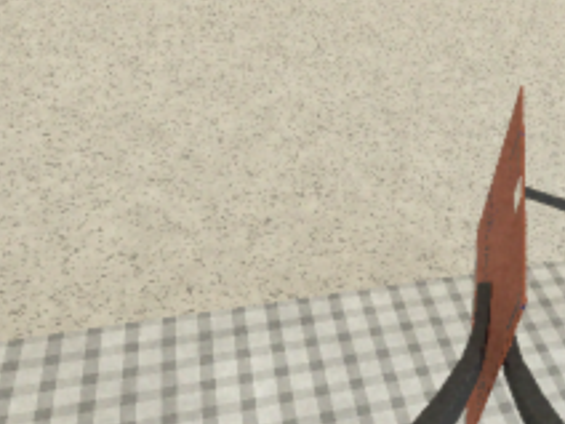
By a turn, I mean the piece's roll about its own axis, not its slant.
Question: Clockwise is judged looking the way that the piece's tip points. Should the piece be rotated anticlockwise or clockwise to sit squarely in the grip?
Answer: anticlockwise
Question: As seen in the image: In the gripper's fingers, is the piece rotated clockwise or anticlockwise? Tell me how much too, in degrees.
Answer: clockwise, 15.4°
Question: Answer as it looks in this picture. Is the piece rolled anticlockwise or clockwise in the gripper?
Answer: clockwise
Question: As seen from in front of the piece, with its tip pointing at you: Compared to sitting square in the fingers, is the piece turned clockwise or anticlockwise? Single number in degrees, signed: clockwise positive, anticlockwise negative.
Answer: -15.4
